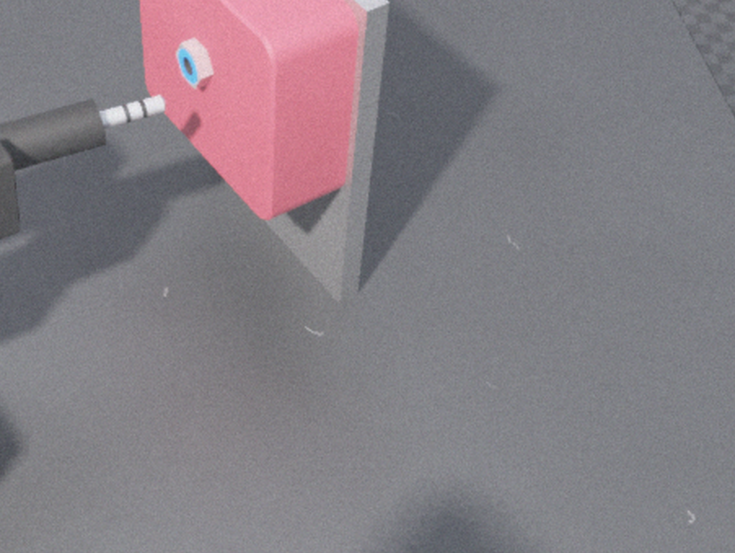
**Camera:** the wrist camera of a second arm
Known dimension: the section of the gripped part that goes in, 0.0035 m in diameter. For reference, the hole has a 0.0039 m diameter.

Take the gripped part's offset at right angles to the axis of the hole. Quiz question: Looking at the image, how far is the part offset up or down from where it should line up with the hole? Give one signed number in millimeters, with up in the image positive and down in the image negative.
-5.1 mm
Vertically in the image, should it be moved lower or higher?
Higher
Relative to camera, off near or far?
Near
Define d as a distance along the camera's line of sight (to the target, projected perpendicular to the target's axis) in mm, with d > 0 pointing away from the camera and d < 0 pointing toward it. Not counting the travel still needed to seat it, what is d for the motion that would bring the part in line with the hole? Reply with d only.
2.9
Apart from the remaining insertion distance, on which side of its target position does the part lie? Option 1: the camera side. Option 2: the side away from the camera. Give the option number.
1
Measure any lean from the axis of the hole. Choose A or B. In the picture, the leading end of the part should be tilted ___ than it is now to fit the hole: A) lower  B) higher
B
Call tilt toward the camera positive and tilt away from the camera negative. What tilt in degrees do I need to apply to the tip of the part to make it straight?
-7.8°
